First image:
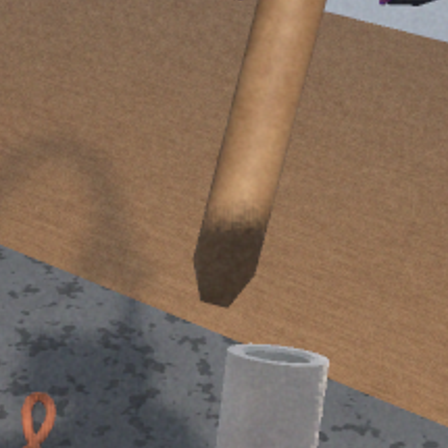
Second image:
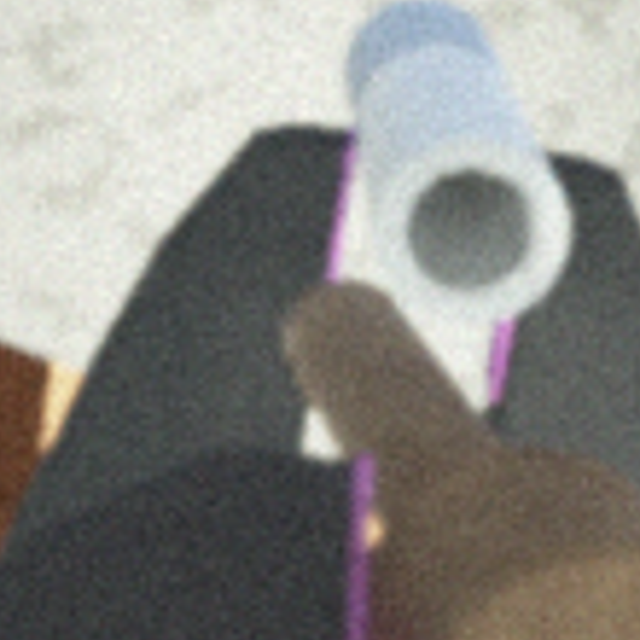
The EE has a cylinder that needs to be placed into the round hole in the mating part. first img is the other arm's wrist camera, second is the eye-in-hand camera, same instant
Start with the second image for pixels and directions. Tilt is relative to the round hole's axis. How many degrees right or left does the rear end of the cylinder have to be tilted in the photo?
9° left.
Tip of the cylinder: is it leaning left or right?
Left.
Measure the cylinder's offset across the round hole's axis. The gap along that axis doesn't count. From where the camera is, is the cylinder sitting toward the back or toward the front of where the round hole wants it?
back
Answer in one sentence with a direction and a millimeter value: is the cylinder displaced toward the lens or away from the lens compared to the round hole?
It is displaced 1 mm away from the lens.
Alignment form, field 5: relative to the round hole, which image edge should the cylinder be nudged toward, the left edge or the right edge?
Right edge
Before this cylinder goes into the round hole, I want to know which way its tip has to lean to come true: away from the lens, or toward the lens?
Toward the lens
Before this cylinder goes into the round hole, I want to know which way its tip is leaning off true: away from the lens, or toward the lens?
Away from the lens
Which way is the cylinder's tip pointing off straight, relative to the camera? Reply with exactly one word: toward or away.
away
